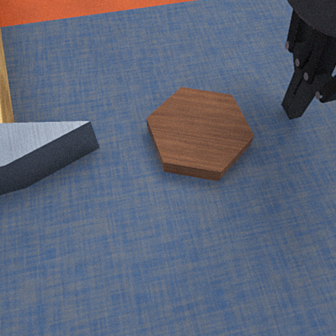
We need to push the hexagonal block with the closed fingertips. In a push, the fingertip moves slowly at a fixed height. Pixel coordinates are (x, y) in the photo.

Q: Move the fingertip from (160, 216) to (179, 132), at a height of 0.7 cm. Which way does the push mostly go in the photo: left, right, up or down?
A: up

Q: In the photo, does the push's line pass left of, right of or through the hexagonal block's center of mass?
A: Left of it

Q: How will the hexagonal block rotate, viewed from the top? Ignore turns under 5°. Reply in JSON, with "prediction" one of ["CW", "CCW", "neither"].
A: {"prediction": "CW"}
